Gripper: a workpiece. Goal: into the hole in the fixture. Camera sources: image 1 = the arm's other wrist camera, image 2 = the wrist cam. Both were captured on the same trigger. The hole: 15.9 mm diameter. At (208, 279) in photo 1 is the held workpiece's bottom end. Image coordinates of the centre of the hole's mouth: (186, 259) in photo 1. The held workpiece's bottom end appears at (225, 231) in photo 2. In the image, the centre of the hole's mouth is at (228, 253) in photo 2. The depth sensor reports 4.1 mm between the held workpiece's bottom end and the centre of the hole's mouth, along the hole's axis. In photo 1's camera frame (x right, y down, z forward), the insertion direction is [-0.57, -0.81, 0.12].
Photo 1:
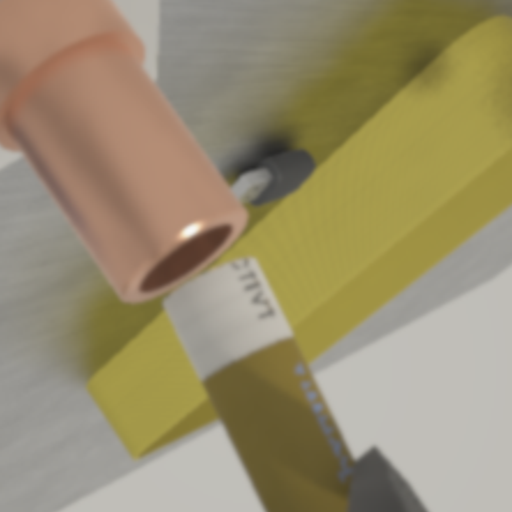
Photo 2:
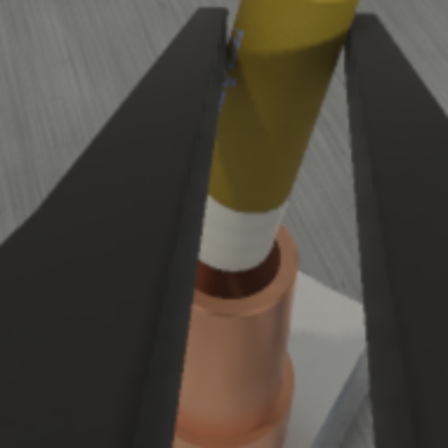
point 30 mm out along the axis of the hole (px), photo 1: (310, 435)
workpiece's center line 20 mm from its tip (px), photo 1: (271, 408)
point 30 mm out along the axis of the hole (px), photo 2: (240, 104)
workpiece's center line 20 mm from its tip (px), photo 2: (255, 135)
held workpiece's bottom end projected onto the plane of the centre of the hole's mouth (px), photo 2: (223, 250)
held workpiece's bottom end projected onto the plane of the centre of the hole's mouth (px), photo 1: (191, 256)

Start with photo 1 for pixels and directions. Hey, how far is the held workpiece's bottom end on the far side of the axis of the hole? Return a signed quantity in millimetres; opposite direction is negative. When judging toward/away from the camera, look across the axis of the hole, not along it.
0

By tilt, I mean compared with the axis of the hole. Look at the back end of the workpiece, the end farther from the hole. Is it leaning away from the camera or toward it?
Away

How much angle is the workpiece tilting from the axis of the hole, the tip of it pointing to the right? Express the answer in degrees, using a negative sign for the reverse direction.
9

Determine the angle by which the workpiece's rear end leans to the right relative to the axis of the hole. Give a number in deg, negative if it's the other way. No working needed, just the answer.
-9
